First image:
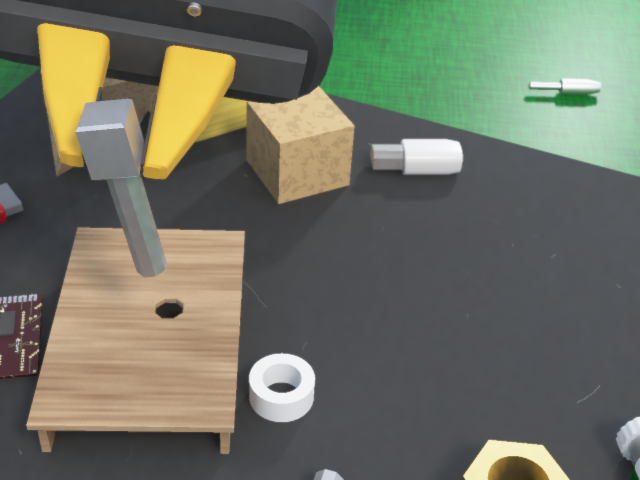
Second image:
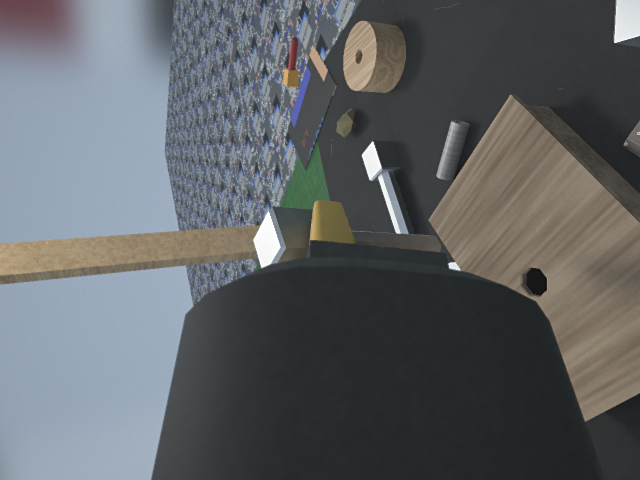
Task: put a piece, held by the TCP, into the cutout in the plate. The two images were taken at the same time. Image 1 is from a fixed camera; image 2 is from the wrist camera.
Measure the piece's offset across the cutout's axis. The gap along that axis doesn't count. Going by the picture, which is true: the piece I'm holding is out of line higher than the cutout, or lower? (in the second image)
higher
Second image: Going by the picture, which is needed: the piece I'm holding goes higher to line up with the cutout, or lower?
lower
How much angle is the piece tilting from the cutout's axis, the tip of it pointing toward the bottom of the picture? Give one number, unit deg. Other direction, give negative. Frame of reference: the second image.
5.7
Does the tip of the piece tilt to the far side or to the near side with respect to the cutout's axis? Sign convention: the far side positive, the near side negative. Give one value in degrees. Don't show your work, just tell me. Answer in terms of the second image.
7.3
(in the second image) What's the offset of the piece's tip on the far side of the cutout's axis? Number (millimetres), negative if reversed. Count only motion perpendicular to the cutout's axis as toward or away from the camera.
8.2
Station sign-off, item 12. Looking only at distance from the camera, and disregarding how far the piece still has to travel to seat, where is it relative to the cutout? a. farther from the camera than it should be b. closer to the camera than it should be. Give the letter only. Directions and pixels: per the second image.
a
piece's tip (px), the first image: (152, 267)
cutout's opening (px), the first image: (168, 307)
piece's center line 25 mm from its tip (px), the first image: (134, 212)
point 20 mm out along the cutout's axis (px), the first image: (166, 269)
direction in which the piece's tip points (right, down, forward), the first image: [0.11, 0.74, 0.66]
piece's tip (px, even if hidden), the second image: (431, 249)
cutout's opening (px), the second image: (533, 282)
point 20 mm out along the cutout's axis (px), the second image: (493, 289)
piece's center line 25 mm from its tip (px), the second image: (376, 247)
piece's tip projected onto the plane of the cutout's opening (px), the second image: (507, 240)
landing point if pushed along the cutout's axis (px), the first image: (158, 343)
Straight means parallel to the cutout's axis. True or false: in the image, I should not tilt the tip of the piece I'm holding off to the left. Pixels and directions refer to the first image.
False
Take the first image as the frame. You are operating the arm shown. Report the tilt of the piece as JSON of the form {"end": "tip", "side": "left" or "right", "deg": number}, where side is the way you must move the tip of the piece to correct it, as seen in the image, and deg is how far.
{"end": "tip", "side": "left", "deg": 9.3}
